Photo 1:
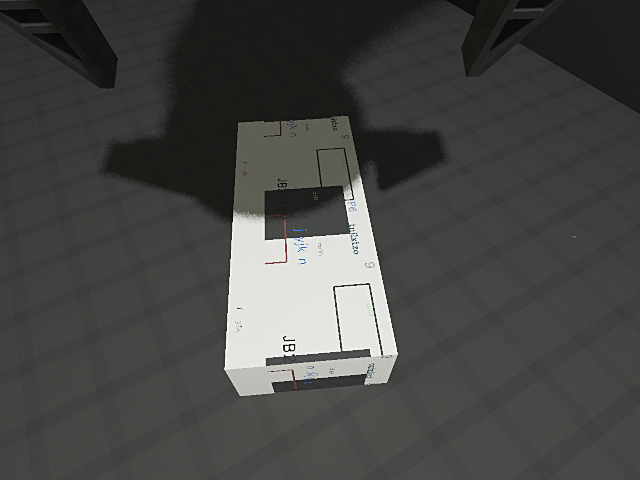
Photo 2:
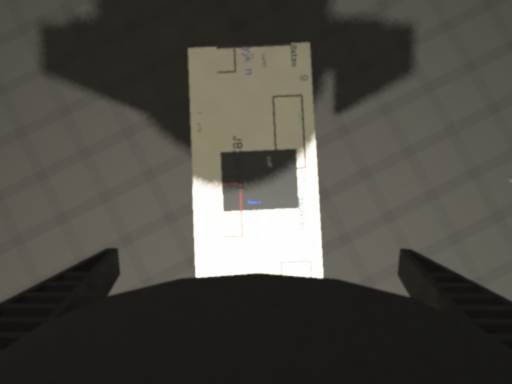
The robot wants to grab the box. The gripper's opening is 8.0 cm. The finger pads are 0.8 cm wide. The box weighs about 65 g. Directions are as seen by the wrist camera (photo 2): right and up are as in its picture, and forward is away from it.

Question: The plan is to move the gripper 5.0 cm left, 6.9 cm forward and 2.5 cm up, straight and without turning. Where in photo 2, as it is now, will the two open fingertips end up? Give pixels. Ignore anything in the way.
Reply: (53, 180) and (235, 181)

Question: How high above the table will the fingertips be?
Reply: 5.2 cm

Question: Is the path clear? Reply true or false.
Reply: true

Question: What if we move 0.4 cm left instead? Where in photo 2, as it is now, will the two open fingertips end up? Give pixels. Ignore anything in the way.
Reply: (104, 261) and (384, 261)

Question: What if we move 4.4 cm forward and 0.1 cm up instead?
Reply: (154, 239) and (362, 240)
